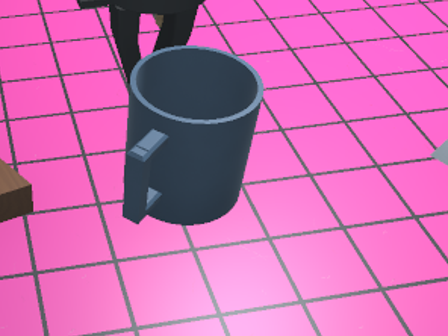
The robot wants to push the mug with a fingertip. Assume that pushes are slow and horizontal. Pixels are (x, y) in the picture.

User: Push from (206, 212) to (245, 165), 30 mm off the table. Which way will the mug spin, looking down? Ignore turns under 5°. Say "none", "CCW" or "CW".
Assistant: CCW
